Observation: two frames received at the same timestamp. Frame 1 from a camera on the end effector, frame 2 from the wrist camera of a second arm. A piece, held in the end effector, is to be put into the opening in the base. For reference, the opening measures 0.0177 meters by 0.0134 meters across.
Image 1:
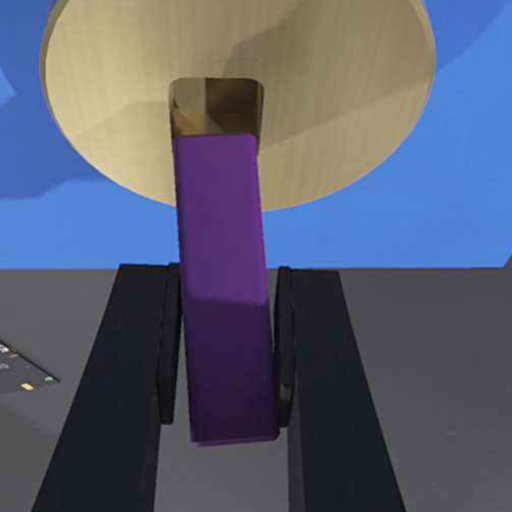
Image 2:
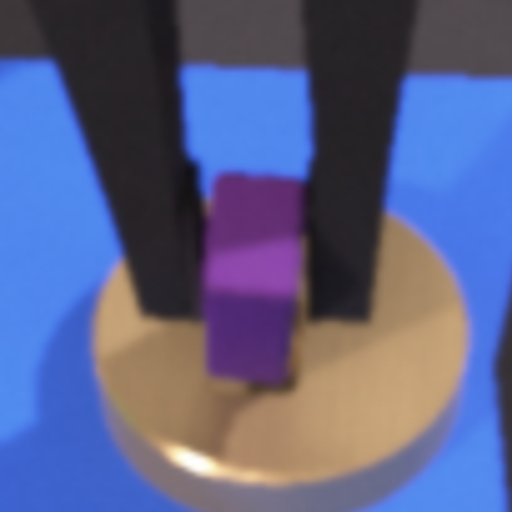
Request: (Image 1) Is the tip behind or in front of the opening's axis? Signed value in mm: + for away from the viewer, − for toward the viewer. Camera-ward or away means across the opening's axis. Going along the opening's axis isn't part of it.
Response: 0.9
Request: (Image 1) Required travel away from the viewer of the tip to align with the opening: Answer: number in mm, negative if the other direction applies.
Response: -0.9
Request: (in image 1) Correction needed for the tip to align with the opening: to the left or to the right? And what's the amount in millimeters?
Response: 0.5 mm right
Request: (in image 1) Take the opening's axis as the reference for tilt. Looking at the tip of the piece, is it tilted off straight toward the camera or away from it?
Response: Toward
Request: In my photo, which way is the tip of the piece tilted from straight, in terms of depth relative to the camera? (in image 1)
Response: Toward the camera
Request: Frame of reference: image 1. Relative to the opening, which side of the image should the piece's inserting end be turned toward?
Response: Right
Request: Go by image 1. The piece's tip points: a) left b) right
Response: a
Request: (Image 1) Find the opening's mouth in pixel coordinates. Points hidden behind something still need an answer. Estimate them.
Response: (215, 123)
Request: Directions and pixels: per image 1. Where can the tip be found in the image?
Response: (212, 152)
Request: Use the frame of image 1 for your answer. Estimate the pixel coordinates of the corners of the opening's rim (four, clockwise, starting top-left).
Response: (166, 77), (265, 78), (258, 163), (172, 163)
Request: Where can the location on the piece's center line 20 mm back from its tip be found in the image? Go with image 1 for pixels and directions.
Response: (222, 288)
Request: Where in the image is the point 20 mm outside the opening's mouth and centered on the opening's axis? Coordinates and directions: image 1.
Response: (217, 236)
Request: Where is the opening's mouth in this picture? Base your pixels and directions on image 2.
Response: (255, 343)
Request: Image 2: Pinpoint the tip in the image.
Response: (250, 329)
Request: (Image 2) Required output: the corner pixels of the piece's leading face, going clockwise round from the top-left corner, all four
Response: (219, 278), (289, 283), (282, 380), (211, 374)
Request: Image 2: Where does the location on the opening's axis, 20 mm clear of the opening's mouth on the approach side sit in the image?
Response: (252, 253)
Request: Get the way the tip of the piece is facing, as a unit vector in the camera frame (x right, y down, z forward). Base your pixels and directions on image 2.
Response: [-0.03, 0.32, 0.95]
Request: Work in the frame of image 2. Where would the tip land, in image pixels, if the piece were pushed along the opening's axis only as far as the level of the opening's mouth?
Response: (251, 348)
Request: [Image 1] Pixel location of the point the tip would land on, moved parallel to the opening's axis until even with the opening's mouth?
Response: (212, 128)
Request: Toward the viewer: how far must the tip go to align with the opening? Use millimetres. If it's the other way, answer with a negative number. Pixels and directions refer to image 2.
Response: -0.9
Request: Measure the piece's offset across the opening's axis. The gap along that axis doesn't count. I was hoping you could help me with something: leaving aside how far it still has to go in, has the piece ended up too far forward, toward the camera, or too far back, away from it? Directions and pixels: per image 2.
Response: forward
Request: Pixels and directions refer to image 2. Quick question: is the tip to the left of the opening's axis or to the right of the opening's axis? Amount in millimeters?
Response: 0.6 mm left
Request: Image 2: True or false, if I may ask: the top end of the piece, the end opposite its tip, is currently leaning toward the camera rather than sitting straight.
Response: True
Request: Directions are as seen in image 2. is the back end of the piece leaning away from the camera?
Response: no
